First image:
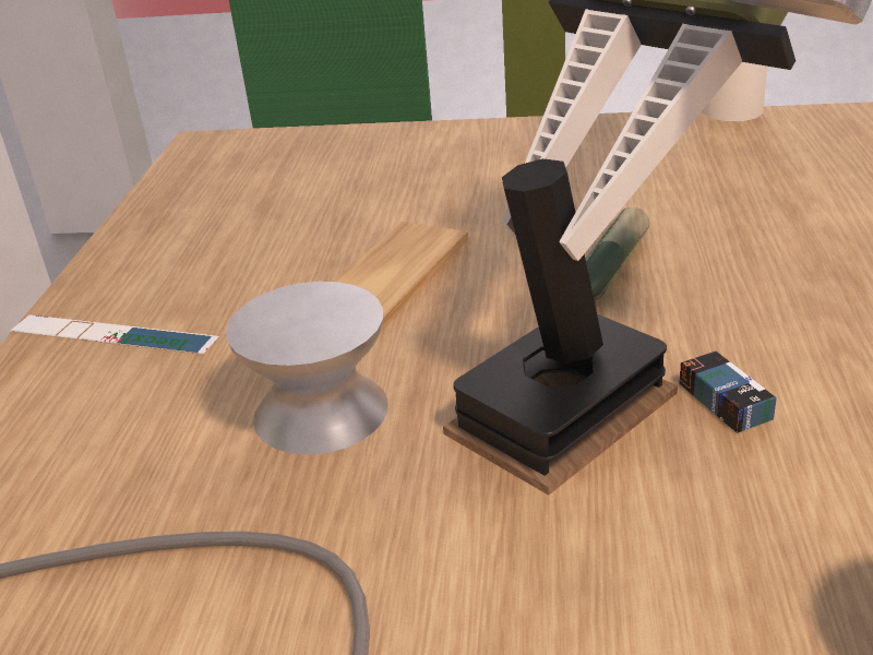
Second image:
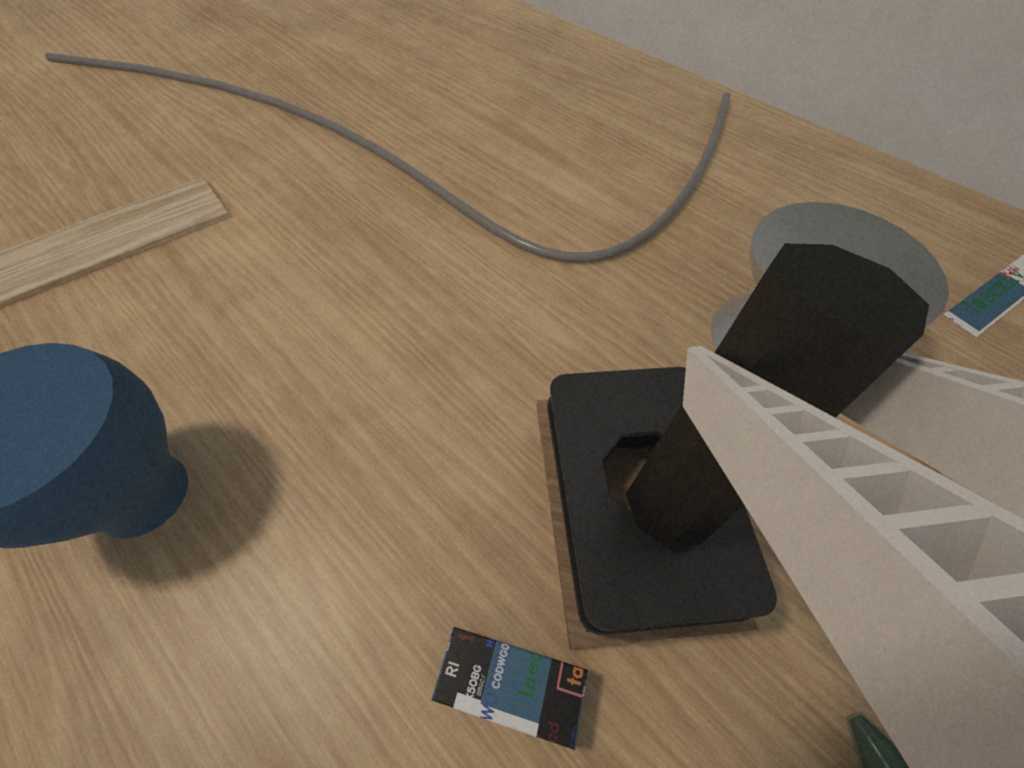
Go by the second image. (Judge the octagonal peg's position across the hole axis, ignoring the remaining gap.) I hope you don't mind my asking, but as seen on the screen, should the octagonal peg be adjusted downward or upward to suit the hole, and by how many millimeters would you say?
Upward, 13.3 mm
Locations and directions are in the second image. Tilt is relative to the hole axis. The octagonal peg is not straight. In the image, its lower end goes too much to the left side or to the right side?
left
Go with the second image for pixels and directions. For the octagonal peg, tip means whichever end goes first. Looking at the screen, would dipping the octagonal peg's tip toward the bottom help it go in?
No
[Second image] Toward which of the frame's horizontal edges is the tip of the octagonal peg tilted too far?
Toward the bottom edge
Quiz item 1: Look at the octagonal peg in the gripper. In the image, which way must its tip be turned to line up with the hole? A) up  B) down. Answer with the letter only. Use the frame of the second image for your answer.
A
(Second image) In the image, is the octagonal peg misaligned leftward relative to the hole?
No
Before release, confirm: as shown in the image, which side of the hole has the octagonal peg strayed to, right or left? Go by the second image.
Right
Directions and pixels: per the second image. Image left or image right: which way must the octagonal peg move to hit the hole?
Image left
